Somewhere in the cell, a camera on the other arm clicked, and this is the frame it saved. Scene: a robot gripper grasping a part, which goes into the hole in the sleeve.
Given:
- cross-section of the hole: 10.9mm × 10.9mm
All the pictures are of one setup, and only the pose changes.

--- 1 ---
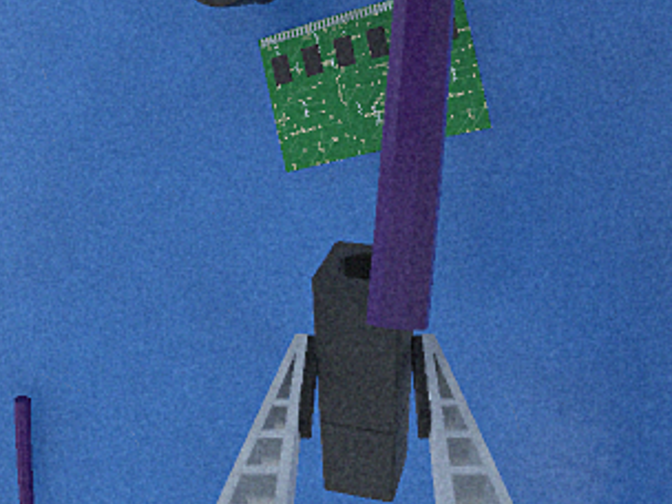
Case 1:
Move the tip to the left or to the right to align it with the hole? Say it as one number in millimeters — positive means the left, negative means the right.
6
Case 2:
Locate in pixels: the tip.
(397, 325)
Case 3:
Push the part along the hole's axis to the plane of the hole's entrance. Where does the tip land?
(397, 337)
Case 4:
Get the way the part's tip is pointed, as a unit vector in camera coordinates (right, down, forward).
[-0.08, 0.99, 0.12]

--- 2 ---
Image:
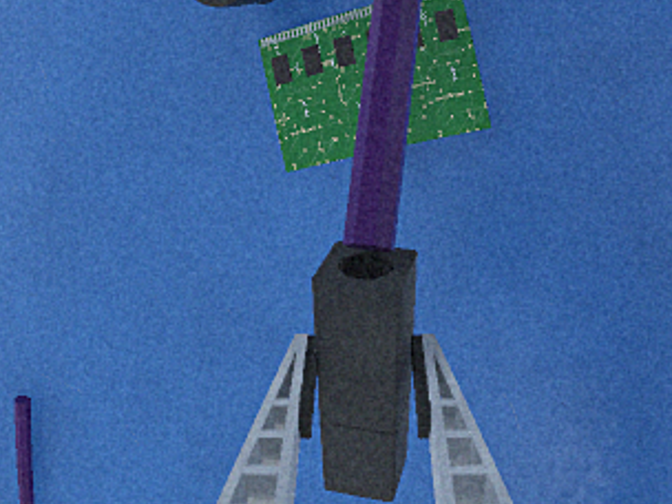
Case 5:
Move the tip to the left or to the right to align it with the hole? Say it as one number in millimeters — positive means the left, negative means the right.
0
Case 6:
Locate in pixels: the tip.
(368, 247)
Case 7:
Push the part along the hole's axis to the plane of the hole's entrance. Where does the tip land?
(368, 260)
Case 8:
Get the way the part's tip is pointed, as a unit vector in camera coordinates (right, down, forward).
[-0.12, 0.99, 0.01]

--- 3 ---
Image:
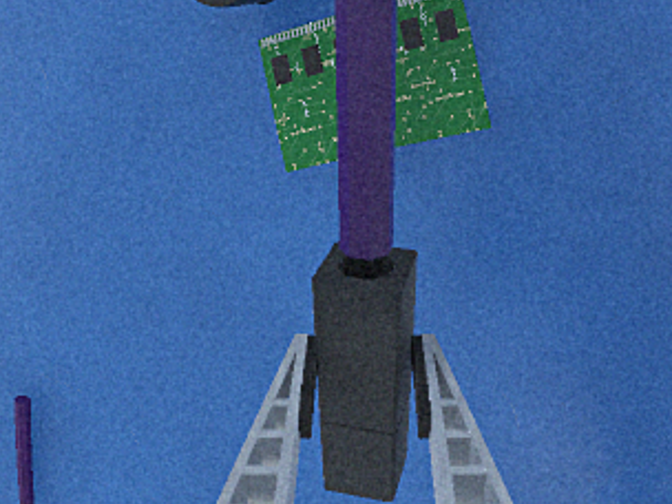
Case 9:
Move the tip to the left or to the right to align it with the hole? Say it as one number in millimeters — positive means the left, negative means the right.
0
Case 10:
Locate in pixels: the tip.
(366, 247)
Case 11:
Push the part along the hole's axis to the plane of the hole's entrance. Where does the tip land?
(366, 265)
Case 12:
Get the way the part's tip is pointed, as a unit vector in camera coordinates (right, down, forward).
[0.00, 0.83, 0.56]

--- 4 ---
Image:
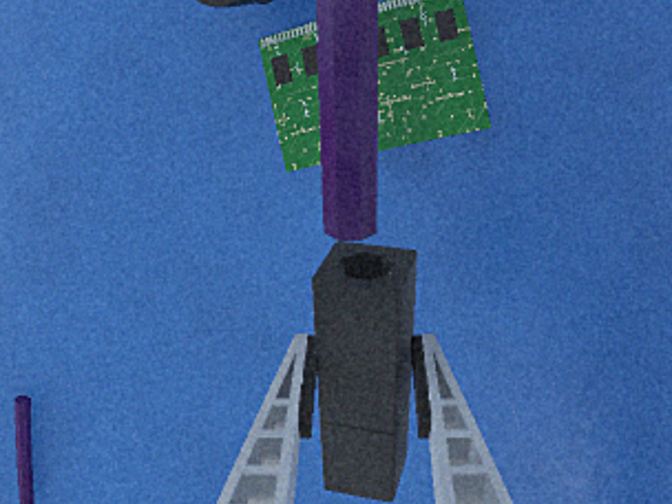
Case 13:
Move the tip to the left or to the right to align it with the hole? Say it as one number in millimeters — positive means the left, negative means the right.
-3
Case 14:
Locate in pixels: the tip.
(350, 228)
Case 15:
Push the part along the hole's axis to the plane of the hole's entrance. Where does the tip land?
(351, 276)
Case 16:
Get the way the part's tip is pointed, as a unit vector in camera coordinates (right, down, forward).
[0.00, 0.81, 0.59]

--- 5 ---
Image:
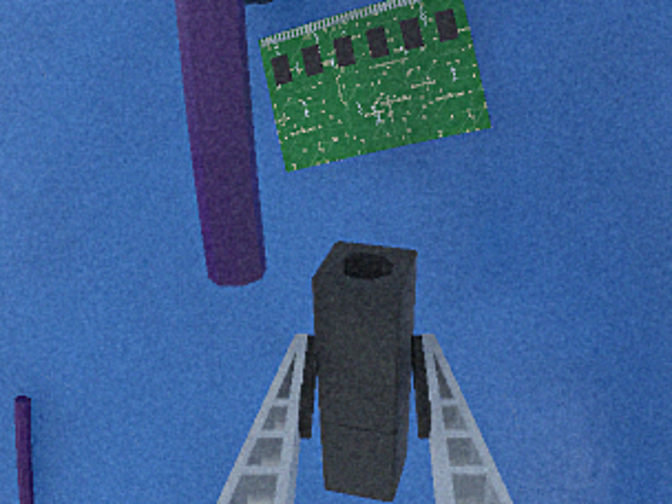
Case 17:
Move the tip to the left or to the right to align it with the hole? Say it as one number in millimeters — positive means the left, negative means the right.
-25
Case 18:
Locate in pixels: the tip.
(237, 273)
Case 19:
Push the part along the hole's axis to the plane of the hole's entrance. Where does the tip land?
(241, 307)
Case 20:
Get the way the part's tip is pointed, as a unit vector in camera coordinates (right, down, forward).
[0.02, 0.85, 0.52]

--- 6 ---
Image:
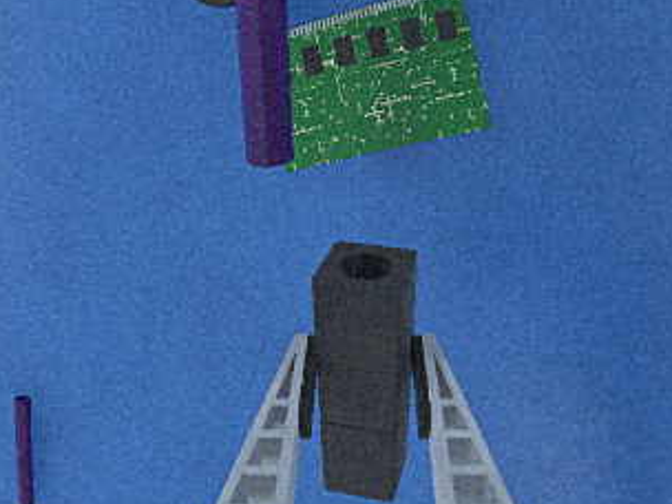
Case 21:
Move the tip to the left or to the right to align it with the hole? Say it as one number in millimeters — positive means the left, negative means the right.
-20
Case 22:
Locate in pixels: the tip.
(269, 159)
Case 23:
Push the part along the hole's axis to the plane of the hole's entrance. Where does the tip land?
(274, 221)
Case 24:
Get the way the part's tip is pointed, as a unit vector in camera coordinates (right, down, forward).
[0.00, 0.83, 0.56]

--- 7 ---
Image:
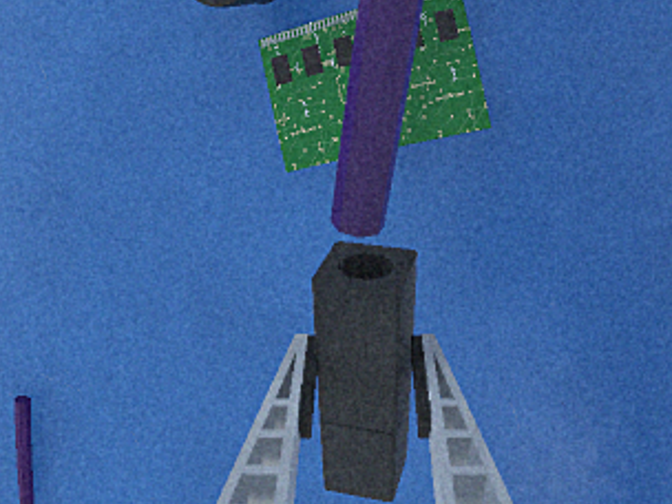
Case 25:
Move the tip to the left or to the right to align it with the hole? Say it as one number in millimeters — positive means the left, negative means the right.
-2
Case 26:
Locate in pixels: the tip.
(357, 223)
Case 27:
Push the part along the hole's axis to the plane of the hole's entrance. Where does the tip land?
(357, 263)
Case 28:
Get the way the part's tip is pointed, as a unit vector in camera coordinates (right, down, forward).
[-0.13, 0.77, 0.62]

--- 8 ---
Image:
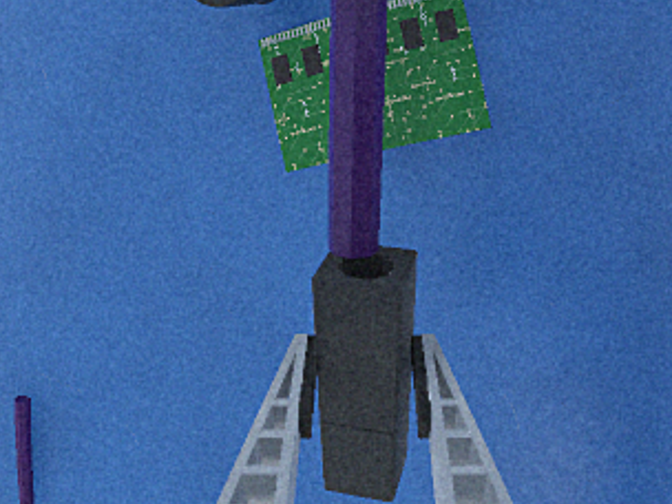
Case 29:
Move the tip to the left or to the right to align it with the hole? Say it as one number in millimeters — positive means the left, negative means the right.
-3
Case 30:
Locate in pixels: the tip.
(353, 248)
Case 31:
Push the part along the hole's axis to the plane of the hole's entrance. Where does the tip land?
(353, 251)
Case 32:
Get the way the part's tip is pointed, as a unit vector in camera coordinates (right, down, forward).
[-0.03, 0.87, 0.49]
